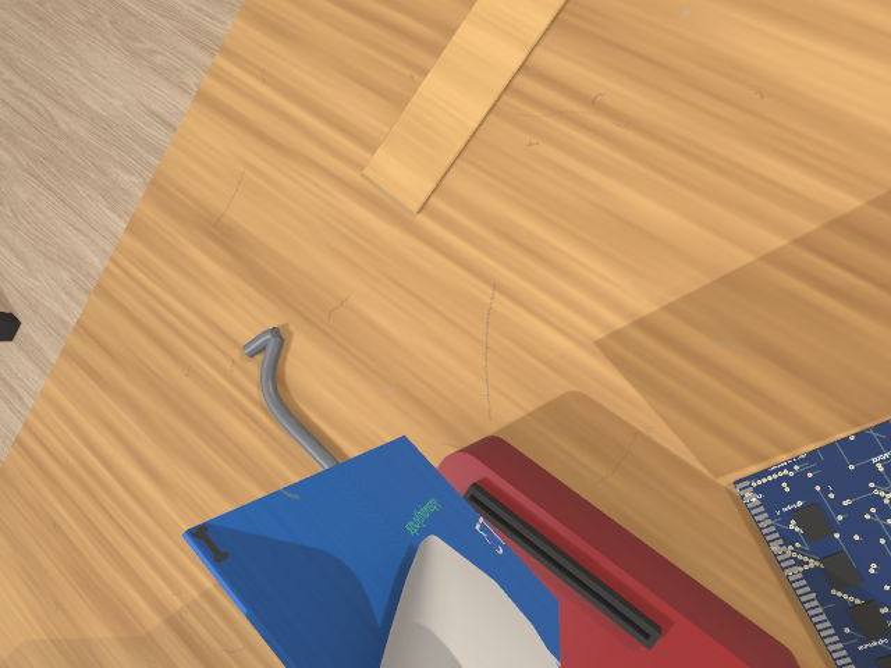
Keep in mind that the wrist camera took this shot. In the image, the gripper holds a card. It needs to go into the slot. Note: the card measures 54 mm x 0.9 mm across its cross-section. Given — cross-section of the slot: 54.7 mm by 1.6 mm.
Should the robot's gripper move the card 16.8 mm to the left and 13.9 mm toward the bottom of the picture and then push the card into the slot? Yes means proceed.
No. That move goes the wrong way. Tilt the card's rear end 9° to the left, pivoting on its tip. Roll it 11° anticlockwise, as seen from its rear end. Shift the card 16.8 mm to the right and 13.9 mm toward the bottom of the picture. Then slide it straight in.
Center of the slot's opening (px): (554, 562)
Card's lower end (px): (477, 515)
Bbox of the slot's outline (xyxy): [471, 495, 648, 638]
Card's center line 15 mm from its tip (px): (468, 533)
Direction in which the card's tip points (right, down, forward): [0.20, 0.07, 0.98]
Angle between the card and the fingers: 22°
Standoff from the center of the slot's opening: 13.2 mm
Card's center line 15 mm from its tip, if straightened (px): (458, 533)
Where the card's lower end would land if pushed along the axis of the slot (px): (491, 502)
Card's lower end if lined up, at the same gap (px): (546, 582)
